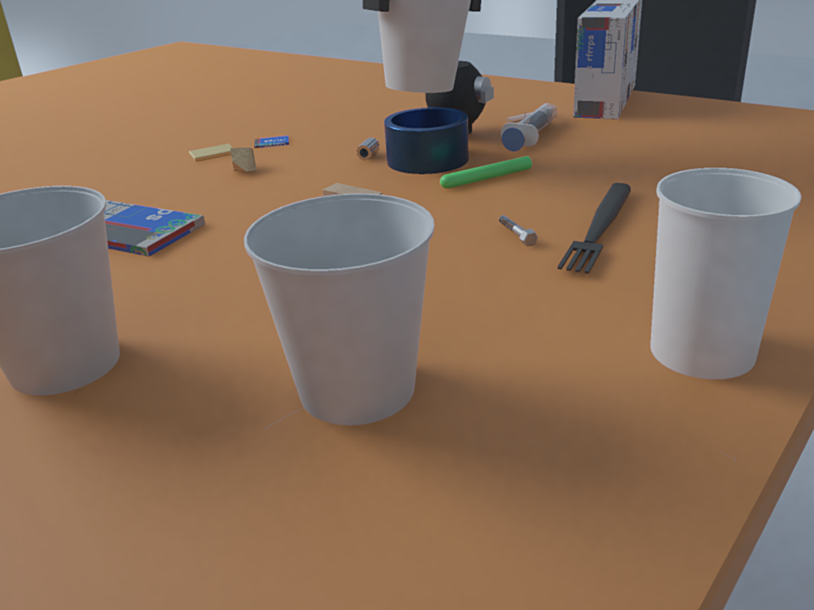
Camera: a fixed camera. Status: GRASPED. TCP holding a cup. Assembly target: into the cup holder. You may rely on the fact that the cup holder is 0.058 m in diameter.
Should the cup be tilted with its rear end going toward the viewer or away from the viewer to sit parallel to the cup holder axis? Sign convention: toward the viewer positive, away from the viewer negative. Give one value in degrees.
5
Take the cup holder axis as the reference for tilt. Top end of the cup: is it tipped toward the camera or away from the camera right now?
away
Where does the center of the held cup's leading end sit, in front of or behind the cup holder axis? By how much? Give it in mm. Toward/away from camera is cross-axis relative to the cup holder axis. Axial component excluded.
Hard to tell from this view: somewhere between 12.0 mm in front and 1.0 mm behind. I'd look again from closer, or from another side.
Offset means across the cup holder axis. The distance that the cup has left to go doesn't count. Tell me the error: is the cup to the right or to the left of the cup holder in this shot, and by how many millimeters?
To the left, 4.0 millimeters
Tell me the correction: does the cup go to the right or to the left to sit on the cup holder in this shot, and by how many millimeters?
To the right, 4.0 millimeters
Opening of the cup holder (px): (425, 118)
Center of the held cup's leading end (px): (419, 87)
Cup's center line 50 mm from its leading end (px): (422, 20)
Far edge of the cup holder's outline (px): (425, 109)
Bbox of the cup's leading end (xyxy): [385, 81, 452, 92]
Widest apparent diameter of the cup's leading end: 67 px
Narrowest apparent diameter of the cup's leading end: 10 px
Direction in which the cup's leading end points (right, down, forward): [-0.04, 0.91, 0.41]
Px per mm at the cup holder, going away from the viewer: 0.3
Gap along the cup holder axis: 27.6 mm
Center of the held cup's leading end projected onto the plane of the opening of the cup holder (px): (421, 121)
